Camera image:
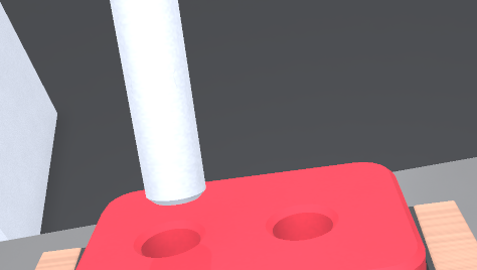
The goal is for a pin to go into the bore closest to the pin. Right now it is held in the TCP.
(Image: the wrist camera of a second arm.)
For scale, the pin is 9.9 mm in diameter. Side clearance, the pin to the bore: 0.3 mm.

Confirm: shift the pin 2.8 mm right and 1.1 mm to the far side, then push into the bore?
Not yet. That move goes the wrong way. Tilt the pin's rear end 4° left and 9° to the near side, pivoting on its tip. Shift the pin 2.8 mm left and 1.1 mm to the far side. Then push it straight in.
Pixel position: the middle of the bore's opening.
(169, 238)
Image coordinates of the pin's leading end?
(177, 197)
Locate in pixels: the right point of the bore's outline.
(199, 231)
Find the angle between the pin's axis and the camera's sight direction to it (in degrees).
74°
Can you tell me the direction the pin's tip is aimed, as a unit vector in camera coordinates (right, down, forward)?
[0.10, 0.93, 0.36]
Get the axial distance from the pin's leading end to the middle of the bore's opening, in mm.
7.6 mm
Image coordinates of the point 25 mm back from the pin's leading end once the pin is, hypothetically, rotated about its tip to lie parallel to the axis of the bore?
(141, 46)
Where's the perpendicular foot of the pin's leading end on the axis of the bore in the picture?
(159, 199)
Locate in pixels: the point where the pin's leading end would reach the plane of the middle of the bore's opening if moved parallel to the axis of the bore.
(186, 237)
